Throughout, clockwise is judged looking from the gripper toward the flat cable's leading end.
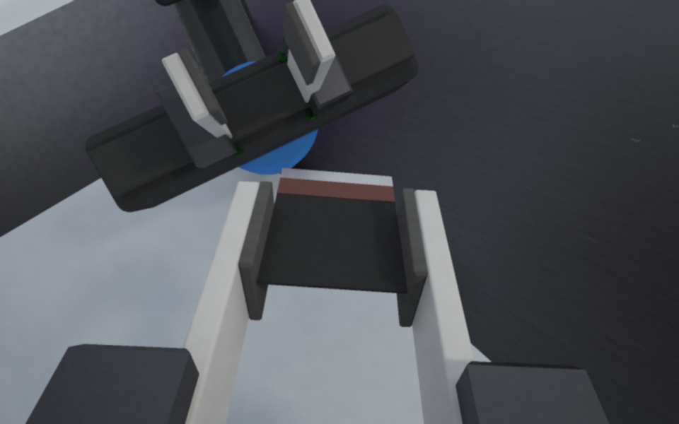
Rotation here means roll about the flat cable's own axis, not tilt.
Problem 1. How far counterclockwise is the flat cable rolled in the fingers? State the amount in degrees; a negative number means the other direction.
-2
